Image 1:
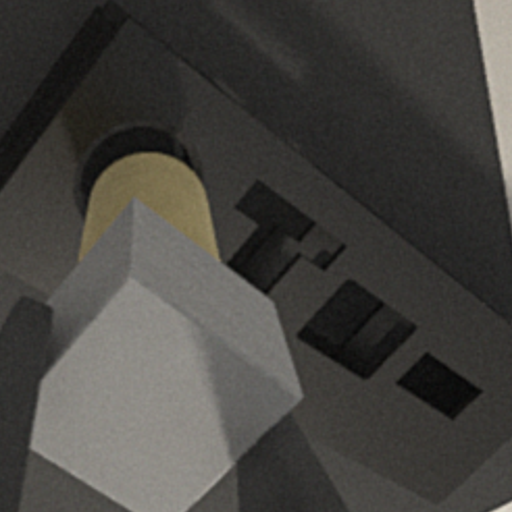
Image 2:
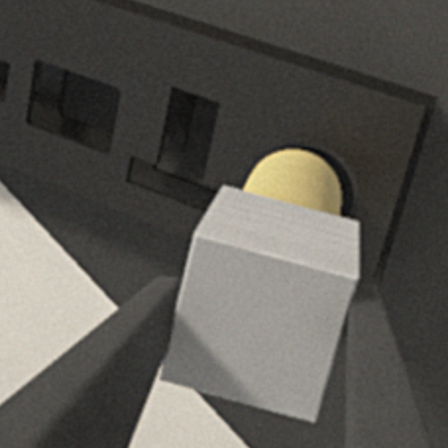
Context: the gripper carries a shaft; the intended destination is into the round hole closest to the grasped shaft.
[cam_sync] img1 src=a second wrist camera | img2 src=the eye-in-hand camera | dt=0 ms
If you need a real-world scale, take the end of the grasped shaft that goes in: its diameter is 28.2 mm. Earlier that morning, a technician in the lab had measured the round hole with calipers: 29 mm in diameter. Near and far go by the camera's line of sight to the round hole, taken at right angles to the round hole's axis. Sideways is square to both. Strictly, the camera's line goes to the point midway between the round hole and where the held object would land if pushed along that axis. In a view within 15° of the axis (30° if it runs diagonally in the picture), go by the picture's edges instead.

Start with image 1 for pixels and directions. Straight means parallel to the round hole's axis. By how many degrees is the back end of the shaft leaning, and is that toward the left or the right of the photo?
9°, toward the left.
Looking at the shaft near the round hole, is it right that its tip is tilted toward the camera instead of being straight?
No
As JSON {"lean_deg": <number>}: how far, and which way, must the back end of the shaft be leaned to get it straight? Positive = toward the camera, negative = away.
{"lean_deg": -13}
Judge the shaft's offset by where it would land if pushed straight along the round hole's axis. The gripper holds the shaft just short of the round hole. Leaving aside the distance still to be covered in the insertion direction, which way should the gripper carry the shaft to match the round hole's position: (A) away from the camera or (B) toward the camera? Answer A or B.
B
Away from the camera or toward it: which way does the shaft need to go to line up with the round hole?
toward
